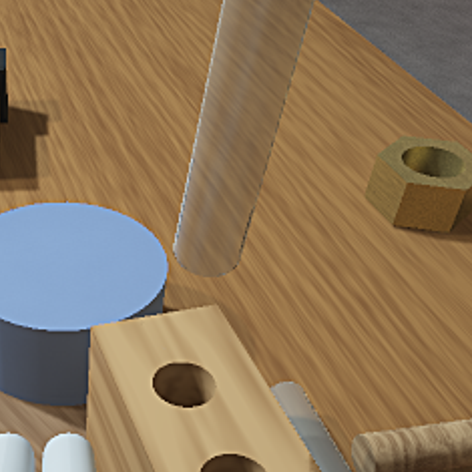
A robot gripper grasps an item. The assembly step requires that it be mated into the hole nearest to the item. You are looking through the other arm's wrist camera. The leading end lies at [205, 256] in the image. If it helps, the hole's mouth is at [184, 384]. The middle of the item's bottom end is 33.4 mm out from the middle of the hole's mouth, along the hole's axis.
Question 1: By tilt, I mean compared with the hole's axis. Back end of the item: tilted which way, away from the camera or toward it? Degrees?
Toward the camera, 4.3°
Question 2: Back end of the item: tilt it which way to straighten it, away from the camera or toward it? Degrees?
Away from the camera, 4.3°
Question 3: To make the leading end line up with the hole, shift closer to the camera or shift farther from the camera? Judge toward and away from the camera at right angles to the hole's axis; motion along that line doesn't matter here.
Farther
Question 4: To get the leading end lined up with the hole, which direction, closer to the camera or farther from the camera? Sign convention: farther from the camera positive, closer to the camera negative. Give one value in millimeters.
4.0
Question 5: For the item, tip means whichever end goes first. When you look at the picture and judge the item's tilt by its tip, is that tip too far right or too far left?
The tip is too far left.
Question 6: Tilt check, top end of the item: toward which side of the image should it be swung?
Left
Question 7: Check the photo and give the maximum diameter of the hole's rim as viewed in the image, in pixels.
64 px
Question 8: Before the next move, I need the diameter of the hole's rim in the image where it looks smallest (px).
45 px
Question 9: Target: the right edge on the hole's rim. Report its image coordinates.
[216, 389]
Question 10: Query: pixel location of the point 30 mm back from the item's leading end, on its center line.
[247, 86]
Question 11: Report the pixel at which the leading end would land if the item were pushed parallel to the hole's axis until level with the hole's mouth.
[182, 398]
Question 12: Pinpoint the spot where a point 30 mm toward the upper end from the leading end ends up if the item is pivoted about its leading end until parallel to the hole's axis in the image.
[234, 76]
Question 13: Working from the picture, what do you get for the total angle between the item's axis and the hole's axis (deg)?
5.5°
